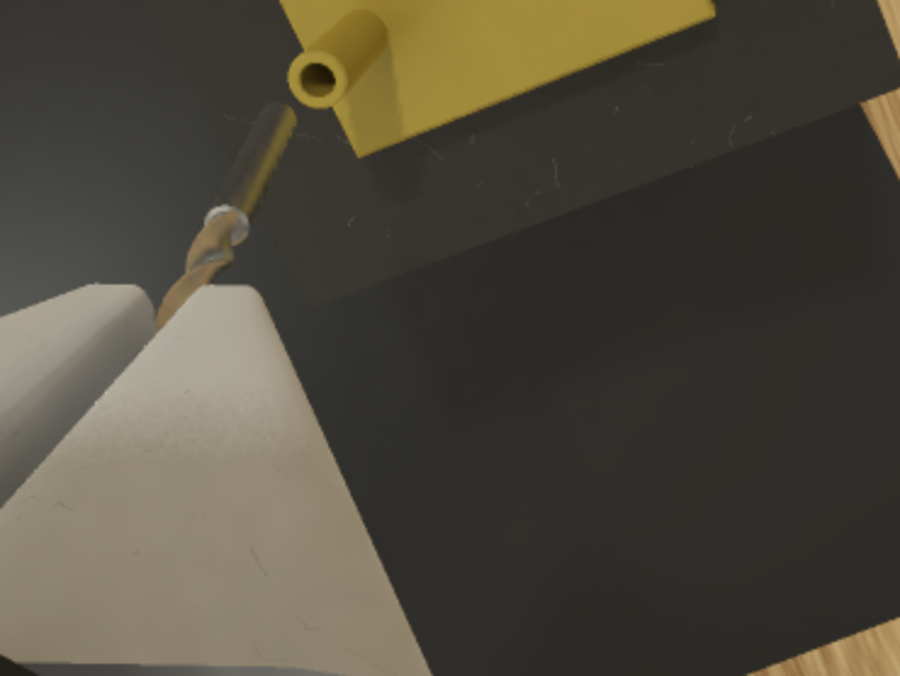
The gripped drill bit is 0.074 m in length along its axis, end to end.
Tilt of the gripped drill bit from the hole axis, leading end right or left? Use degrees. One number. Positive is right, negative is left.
-8
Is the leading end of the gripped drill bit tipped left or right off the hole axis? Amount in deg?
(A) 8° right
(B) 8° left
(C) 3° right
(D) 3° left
B
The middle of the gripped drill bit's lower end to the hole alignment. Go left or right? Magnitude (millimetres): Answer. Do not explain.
Left, 0.5 mm
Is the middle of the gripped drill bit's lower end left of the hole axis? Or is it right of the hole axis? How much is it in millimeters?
Right, 0.5 mm
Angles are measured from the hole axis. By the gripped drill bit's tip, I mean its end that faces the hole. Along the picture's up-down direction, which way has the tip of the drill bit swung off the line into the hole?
Upward
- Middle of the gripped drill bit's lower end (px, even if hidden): (278, 117)
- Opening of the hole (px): (317, 80)
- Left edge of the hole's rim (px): (299, 80)
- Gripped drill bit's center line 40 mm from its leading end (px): (212, 256)
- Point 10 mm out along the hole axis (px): (297, 100)
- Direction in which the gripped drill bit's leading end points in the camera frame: [-0.03, -0.34, 0.94]
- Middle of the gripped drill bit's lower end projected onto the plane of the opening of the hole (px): (320, 75)
